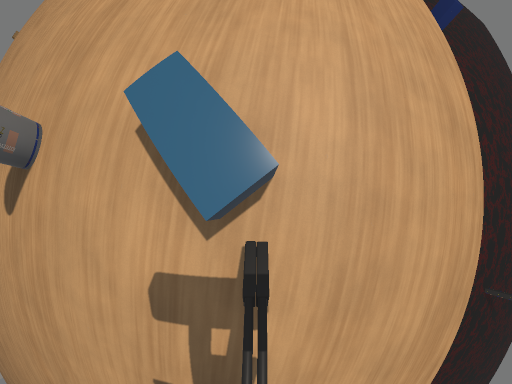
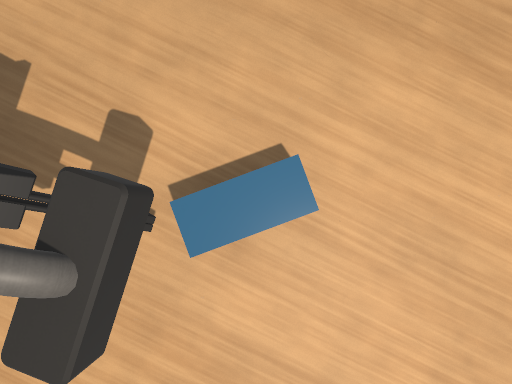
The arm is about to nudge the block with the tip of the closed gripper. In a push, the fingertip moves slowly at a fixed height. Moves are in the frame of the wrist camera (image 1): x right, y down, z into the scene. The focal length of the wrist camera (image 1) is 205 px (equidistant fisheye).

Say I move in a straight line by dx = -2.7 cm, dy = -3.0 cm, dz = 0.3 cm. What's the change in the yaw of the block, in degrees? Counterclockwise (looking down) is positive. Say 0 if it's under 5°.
-10
